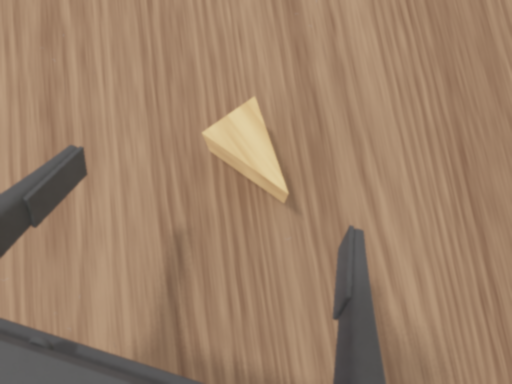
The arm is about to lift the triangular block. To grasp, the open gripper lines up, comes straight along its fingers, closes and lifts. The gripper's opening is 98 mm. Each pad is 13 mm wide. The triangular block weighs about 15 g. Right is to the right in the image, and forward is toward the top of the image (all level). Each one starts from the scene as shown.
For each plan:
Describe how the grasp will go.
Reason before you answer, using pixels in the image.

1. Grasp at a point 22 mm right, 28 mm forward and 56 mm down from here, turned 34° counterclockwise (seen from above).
Open fingertips: [178, 189] and [357, 132]
Their height above the table: 18 mm
Way in: clear.
The fingers overlap it by 25 mm from their tips.
Width at the pads: 16 mm
Once gripped, the pads press on it about 20° from head-on.
Weight: about 15 g
Center of mass: [248, 149]
The pads can hold that.
Answer: It's held firmly, and lifts cleanly.

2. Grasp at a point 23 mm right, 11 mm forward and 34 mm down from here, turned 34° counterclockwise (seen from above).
Open fingertips: [167, 218] and [372, 153]
Their height above the table: 40 mm
Way in: clear.
Between the pads: nothing. They close 5 mm short of it.
Answer: The fingers miss it, and close on air.
